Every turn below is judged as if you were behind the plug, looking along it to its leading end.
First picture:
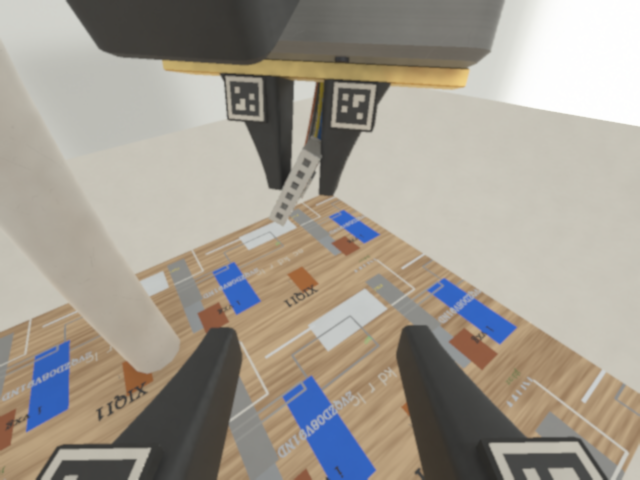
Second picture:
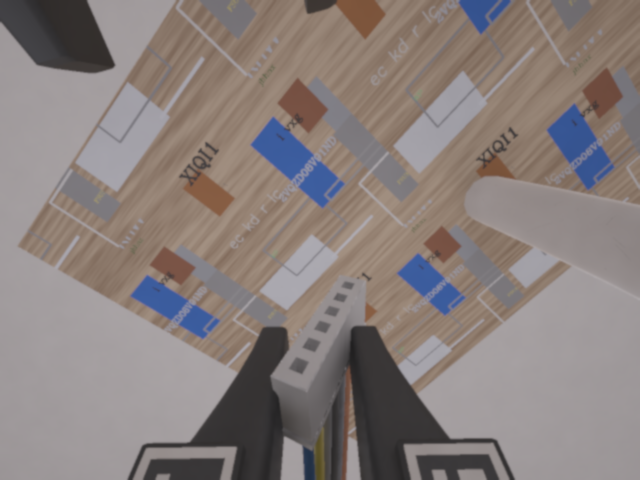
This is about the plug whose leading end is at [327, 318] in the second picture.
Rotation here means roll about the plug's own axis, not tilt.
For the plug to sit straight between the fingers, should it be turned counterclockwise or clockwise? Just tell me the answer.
Clockwise
